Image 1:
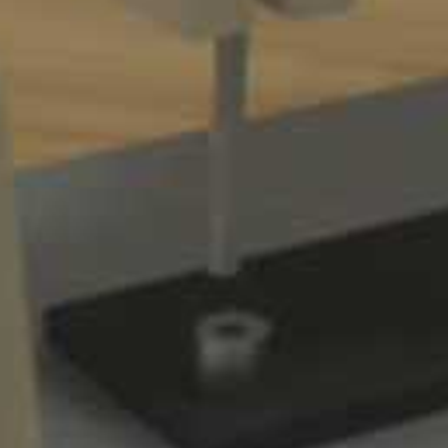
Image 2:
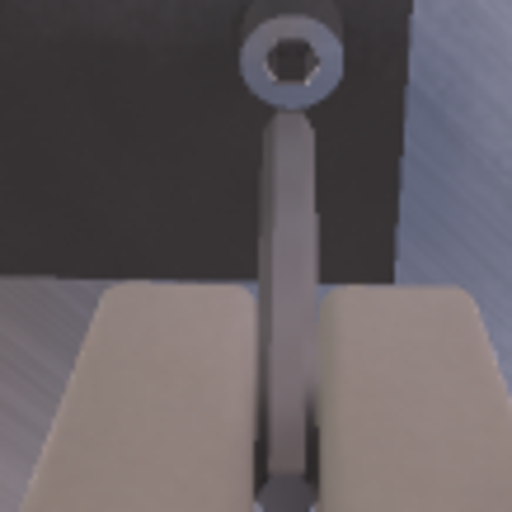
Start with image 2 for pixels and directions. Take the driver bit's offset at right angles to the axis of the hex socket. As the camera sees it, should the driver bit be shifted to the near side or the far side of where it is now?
the near side
